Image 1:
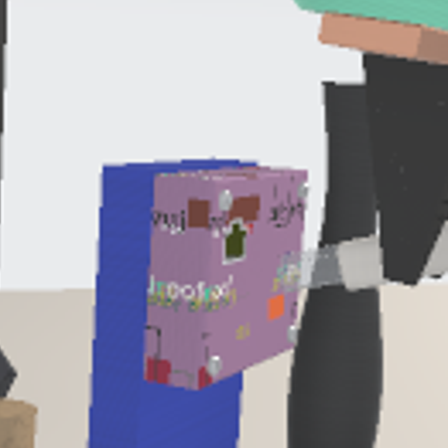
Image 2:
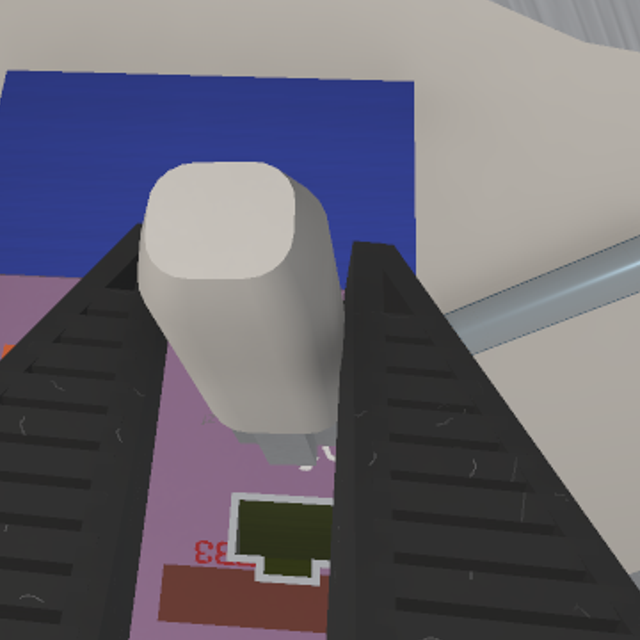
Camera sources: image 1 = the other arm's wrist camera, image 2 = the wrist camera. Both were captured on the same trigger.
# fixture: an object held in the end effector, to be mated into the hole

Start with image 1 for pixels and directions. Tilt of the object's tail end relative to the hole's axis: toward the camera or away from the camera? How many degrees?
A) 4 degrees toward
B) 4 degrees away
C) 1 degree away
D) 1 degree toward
B
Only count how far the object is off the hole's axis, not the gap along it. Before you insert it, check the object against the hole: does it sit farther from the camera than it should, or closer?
Farther
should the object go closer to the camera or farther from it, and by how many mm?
closer to the camera, 1.0 mm
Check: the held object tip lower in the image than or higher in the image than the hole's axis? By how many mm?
Lower, 6.6 mm
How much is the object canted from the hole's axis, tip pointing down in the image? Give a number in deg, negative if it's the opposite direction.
18
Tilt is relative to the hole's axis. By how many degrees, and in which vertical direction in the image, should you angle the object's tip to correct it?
18° up
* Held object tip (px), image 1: (285, 277)
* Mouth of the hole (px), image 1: (235, 244)
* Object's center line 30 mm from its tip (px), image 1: (408, 254)
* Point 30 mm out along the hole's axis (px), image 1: (351, 258)
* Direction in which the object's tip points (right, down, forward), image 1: [-0.88, 0.19, 0.44]
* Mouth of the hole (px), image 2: (289, 530)
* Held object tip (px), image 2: (295, 415)
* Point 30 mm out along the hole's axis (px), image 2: (297, 386)
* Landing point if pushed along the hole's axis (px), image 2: (291, 478)
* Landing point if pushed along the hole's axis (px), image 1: (233, 270)
